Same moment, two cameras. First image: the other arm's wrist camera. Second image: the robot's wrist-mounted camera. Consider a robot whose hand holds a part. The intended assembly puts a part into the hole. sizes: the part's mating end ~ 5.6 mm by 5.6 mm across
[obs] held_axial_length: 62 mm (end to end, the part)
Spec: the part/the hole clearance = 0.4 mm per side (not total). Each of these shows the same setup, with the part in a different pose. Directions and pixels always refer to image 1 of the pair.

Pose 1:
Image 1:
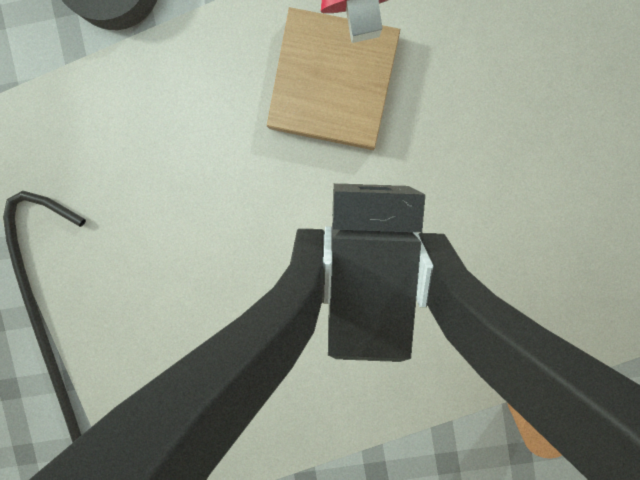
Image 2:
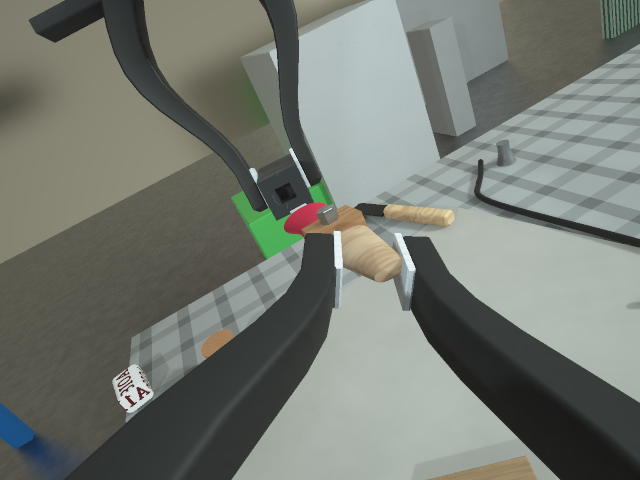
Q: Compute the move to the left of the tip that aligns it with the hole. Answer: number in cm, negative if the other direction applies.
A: -0.33

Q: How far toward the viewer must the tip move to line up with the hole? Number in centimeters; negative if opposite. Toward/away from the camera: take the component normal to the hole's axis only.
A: +0.19

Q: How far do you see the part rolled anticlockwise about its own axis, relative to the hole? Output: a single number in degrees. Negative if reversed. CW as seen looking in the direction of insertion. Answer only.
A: -1
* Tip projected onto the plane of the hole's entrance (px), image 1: [358, 186]
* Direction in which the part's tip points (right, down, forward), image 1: [0.19, 0.96, 0.21]

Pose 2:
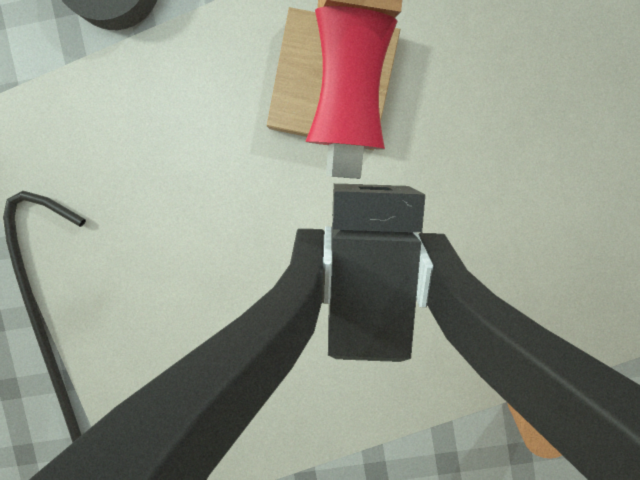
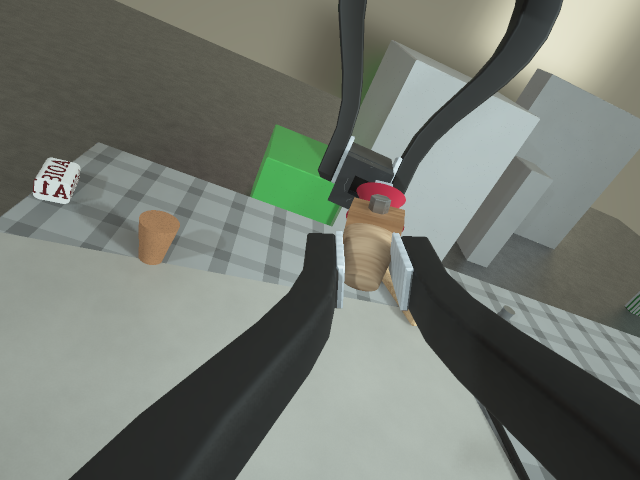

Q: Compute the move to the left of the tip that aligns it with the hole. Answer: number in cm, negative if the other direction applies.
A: -0.64

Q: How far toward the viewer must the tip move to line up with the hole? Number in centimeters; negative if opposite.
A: -0.34

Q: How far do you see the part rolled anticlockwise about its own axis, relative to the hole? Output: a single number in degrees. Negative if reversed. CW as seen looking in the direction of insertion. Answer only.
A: +11

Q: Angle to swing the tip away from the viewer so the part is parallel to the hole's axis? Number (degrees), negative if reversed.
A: +5
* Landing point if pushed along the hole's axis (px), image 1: [342, 188]
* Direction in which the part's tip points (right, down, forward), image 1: [-0.08, 0.99, 0.14]

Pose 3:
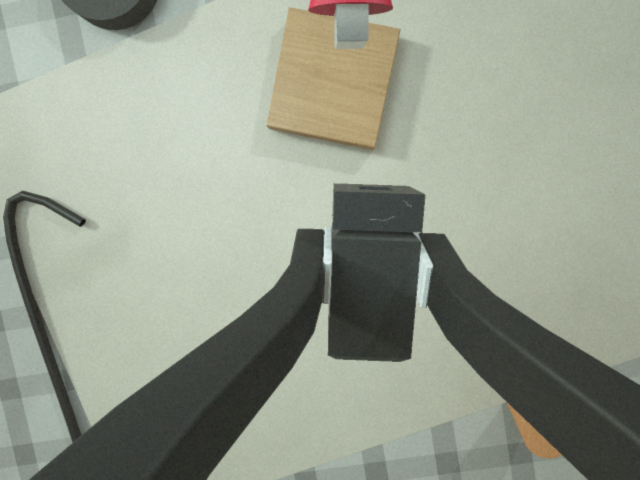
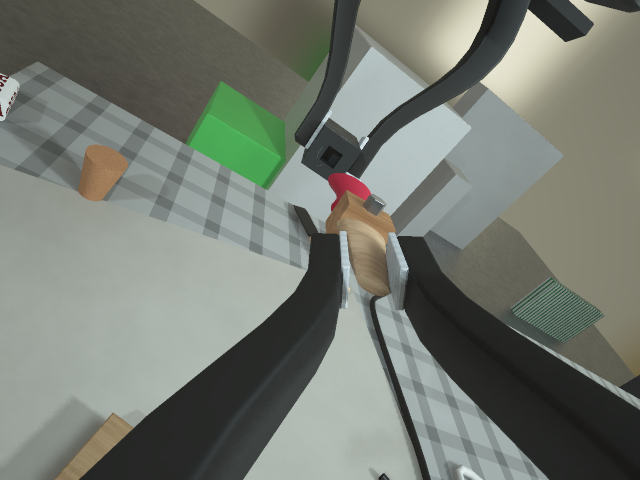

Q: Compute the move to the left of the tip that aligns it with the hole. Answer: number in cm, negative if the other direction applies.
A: -0.61

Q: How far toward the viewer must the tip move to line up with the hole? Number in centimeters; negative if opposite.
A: -0.13

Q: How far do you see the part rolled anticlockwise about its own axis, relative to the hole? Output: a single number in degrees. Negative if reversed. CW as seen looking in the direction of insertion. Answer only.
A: +3

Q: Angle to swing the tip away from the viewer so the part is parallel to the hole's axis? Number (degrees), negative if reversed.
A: +1
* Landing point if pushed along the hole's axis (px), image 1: [344, 187]
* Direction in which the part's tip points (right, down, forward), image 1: [0.02, 0.98, 0.20]

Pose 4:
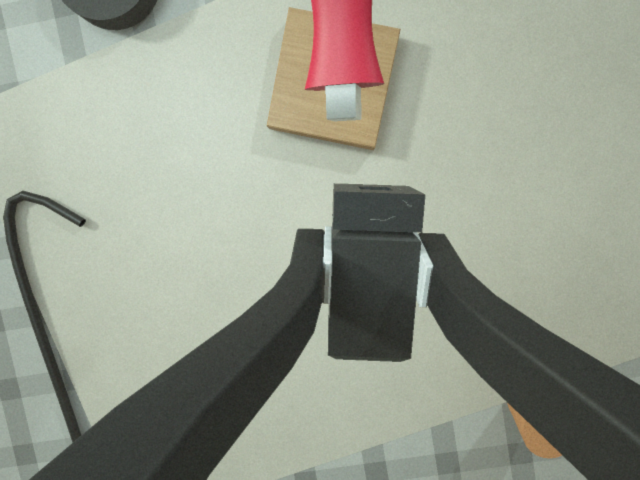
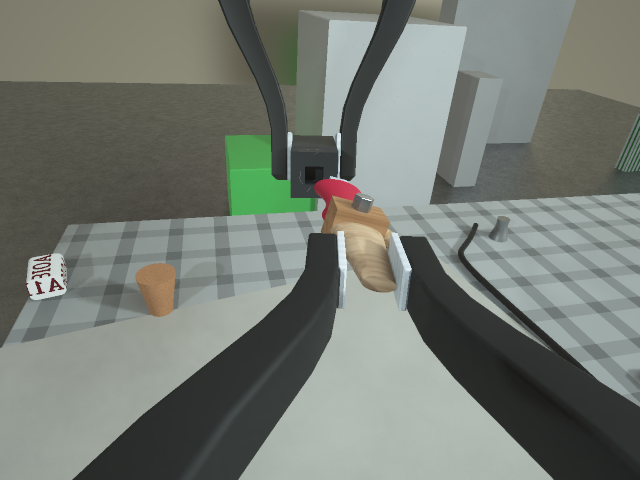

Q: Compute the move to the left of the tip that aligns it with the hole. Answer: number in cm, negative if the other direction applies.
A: -0.67

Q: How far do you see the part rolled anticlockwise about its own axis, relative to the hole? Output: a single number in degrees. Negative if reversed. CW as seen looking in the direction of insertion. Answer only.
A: -15

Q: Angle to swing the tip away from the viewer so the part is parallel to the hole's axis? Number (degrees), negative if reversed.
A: +1
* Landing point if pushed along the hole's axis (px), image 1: [341, 187]
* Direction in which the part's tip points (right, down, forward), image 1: [0.03, 0.98, 0.20]

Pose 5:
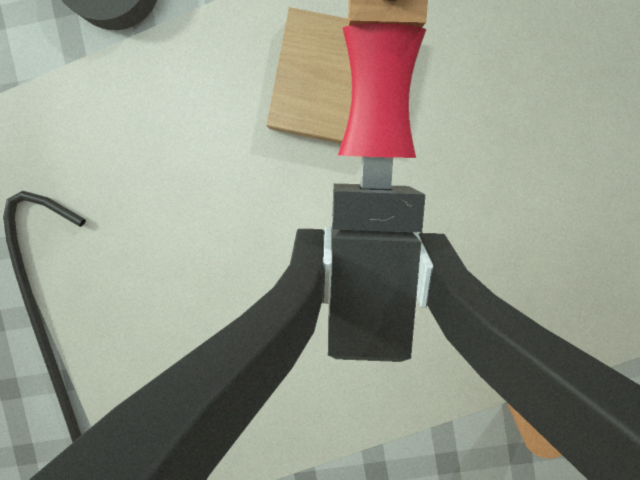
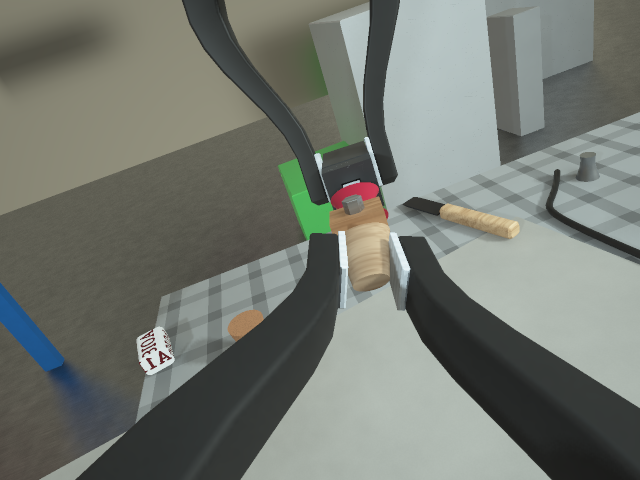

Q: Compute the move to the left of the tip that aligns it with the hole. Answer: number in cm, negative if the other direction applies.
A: 0.00

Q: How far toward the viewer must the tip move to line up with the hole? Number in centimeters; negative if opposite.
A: 0.00

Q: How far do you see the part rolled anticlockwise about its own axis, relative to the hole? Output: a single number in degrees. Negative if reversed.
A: 0

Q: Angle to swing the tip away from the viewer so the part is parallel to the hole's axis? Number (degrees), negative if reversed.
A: 0
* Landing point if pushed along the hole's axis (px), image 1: [375, 188]
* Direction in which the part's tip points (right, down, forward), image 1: [-0.03, 0.98, 0.22]
